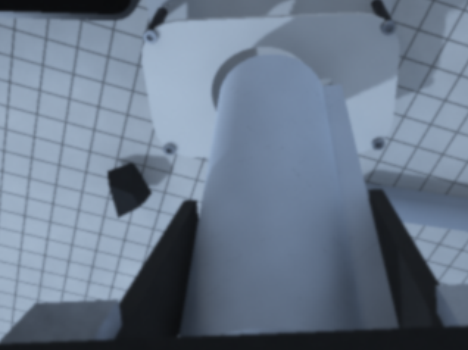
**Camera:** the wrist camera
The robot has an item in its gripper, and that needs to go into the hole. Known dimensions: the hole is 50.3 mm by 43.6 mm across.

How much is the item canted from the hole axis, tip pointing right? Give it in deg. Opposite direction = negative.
0

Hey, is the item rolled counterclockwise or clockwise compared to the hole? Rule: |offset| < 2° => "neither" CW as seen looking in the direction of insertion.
counterclockwise

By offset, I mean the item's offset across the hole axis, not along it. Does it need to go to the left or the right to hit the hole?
left

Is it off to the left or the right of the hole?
right

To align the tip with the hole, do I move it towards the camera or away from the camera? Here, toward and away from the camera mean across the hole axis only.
away

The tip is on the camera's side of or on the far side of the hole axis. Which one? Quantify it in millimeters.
camera's side, 3.7 mm

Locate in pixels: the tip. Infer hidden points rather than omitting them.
(271, 100)

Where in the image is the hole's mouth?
(263, 94)

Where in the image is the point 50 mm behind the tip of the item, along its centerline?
(271, 180)

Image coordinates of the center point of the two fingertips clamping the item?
(284, 228)

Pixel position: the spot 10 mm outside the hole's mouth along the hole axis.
(263, 107)

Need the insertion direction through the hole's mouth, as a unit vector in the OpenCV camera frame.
[0.03, -0.53, 0.85]

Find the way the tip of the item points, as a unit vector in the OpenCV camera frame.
[0.03, -0.53, 0.85]

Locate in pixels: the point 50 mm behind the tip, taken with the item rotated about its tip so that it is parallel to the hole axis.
(271, 180)

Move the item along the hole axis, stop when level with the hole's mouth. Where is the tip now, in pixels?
(271, 86)
